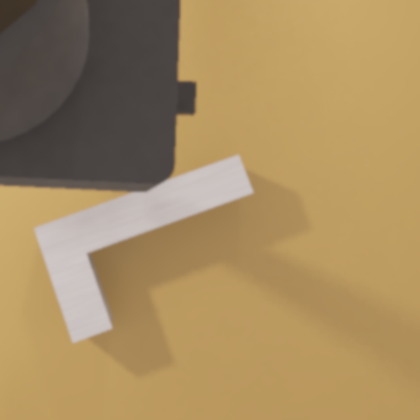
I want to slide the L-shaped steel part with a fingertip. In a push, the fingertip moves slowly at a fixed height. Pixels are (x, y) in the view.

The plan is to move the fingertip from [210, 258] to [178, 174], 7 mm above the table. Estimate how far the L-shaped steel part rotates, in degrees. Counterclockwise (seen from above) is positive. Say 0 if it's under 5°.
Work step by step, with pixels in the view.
In the view, it goes mostly up.
The center of mass is at [126, 231].
The push's line passes right of the center of mass.
Pushing up, right of the center of mass, turns it counterclockwise.
Answer: 26
